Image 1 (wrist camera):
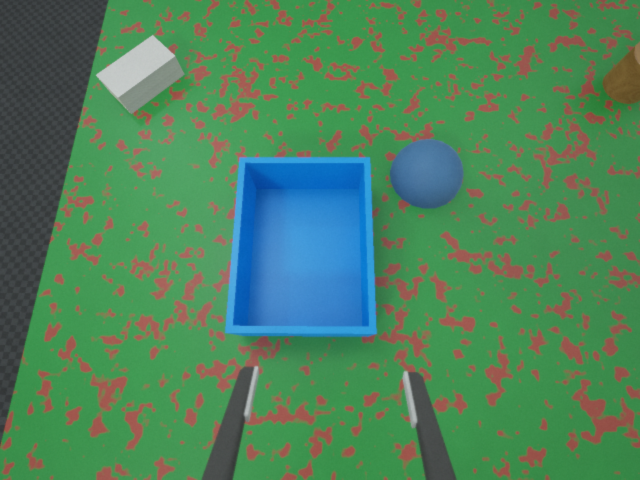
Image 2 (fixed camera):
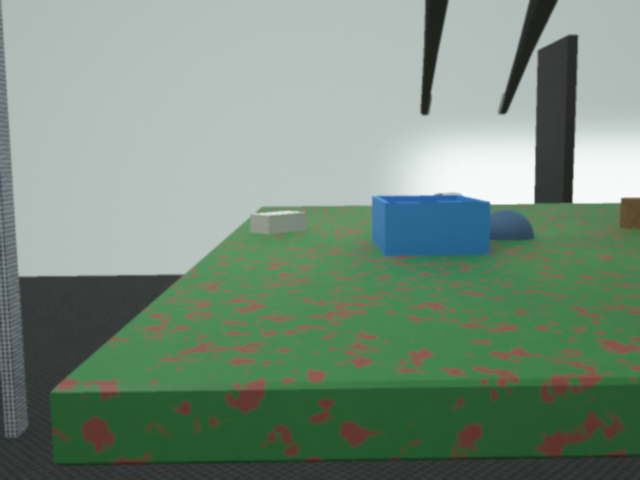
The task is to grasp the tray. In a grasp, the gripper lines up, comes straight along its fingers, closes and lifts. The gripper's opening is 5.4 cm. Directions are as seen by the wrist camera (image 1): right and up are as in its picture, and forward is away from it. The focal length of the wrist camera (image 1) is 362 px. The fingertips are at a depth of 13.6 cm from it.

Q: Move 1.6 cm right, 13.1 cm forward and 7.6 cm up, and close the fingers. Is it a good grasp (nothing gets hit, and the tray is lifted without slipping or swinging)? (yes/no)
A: yes

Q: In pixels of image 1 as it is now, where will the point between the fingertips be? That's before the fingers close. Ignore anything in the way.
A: (346, 204)

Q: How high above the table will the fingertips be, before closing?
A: 1.1 cm

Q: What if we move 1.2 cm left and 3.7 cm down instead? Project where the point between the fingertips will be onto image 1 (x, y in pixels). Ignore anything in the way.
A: (297, 470)

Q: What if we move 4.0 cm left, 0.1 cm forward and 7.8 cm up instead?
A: (225, 165)

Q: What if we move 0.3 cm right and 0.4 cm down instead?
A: (338, 382)

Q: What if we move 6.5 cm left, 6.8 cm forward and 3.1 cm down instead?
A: (211, 382)
